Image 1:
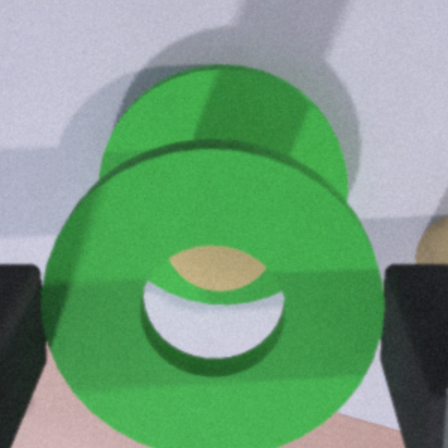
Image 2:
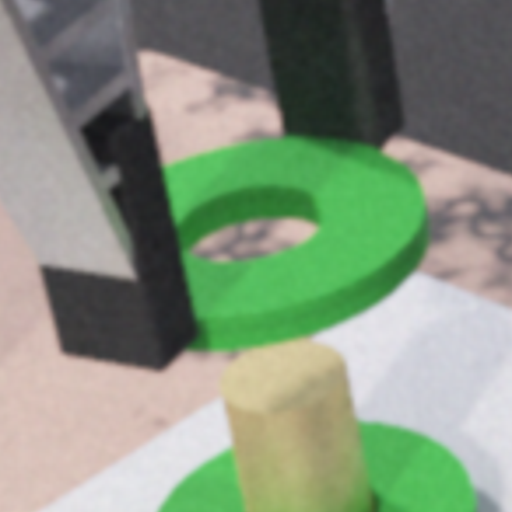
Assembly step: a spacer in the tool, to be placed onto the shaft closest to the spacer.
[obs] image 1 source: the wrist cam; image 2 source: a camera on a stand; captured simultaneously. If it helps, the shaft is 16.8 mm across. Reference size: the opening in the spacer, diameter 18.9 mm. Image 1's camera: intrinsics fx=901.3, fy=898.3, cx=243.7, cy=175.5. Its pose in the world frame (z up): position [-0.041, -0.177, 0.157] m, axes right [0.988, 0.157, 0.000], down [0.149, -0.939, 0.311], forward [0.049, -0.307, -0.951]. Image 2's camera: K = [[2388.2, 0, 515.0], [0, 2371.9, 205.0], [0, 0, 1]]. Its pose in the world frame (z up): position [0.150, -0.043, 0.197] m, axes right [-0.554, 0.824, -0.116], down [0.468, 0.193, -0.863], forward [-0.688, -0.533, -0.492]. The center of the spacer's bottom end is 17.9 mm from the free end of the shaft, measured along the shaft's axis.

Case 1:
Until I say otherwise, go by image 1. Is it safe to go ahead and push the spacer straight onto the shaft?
Yes. It's lined up and straight, so slide it straight on.
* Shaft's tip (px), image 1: (220, 241)
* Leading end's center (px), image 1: (214, 296)
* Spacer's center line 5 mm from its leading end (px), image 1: (212, 312)
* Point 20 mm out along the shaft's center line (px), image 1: (216, 298)
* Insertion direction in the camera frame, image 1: [0.00, -0.31, 0.95]
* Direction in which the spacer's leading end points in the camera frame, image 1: [0.00, -0.31, 0.95]
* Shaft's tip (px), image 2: (283, 375)
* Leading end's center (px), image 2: (257, 256)
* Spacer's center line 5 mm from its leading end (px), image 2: (250, 222)
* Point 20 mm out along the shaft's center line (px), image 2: (257, 244)
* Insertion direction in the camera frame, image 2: [0.12, 0.86, 0.49]
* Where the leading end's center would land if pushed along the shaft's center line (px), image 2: (280, 373)
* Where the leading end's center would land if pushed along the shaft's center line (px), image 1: (217, 245)
